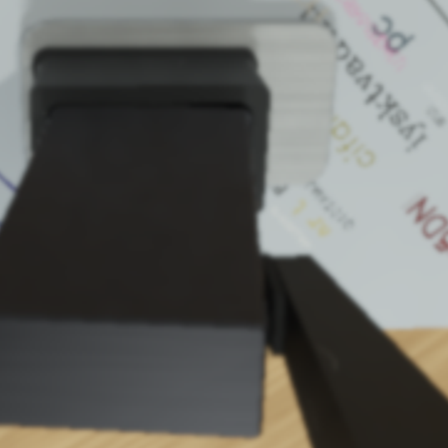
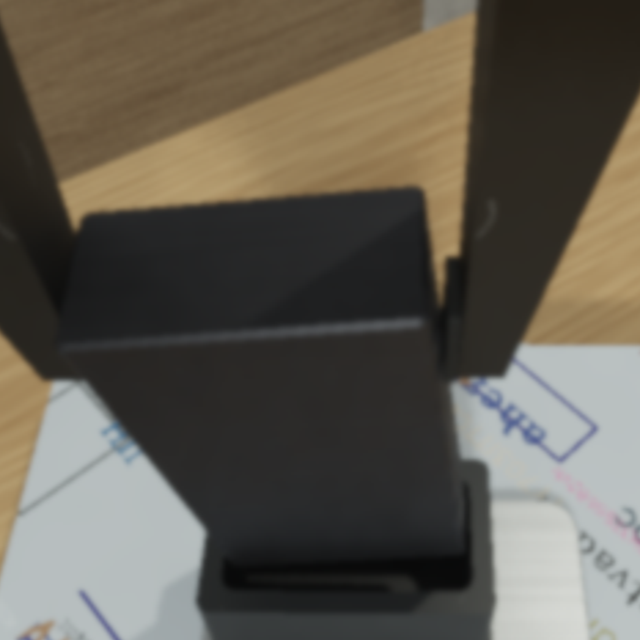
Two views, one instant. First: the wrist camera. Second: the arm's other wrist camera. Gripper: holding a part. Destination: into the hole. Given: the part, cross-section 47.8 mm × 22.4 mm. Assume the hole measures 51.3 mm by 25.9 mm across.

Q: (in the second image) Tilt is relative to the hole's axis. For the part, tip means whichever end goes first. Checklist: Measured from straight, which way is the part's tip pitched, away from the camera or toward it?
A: The tip is pitched 5° away from the camera.
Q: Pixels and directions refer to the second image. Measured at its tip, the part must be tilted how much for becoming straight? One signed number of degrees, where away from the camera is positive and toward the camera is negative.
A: -5°
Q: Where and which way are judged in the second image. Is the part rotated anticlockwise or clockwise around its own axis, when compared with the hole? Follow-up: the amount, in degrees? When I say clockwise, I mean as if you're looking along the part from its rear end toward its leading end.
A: Anticlockwise, 1 deg
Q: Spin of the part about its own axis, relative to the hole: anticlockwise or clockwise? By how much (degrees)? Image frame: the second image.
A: Anticlockwise, 1 deg
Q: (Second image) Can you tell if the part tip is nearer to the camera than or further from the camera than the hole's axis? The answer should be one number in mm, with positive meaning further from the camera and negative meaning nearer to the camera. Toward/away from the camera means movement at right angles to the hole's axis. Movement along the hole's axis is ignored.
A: 3
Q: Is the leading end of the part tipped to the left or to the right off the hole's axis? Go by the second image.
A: Right
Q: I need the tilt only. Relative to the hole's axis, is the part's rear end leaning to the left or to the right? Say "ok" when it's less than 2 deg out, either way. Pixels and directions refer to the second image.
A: Left
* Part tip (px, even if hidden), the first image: (150,149)
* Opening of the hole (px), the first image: (149,152)
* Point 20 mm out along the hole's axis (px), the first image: (153,180)
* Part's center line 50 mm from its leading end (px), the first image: (132,253)
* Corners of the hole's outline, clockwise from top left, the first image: (46,103), (253,102), (248,198), (49,199)
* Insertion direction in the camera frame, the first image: [-0.01, -0.35, 0.94]
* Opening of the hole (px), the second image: (349,531)
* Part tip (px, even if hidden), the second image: (348,508)
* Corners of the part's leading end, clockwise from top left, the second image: (241,467), (458,454), (463,552), (233,564)
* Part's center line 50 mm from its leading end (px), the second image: (301,397)
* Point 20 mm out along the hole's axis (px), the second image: (345,486)
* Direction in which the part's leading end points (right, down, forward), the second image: [0.10, 0.53, 0.84]
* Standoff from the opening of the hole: 5 mm
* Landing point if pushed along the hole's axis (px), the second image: (349,520)
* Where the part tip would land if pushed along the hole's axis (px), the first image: (149,142)
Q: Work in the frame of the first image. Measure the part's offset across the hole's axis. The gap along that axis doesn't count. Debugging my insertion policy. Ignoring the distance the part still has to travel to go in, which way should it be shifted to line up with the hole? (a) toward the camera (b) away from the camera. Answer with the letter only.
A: b
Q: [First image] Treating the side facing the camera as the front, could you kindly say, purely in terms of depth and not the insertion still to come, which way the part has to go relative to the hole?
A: Toward the back
